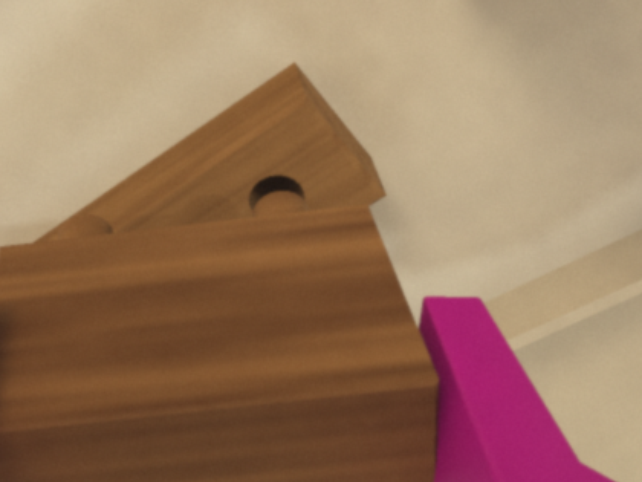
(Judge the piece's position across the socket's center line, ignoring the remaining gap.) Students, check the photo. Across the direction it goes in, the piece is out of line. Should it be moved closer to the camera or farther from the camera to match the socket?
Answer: Farther
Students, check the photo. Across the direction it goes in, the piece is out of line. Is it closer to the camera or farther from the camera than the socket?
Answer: Closer
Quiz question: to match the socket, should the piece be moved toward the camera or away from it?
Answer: Away from it
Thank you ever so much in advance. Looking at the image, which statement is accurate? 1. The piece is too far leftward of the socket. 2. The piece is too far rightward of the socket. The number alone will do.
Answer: 1
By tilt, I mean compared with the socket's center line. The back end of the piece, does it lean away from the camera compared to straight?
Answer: Yes
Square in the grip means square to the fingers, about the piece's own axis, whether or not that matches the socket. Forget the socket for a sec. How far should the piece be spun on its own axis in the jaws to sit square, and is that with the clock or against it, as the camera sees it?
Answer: 7 degrees with the clock
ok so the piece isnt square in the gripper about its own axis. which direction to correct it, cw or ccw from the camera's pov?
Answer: cw
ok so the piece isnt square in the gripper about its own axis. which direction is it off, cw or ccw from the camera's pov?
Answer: ccw
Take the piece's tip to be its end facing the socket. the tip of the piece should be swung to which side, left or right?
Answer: right
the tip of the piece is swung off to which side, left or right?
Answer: left
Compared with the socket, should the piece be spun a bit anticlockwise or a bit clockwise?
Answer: anticlockwise
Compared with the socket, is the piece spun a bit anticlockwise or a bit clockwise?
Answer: clockwise
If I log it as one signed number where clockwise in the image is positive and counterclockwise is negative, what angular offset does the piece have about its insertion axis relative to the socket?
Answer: 32°
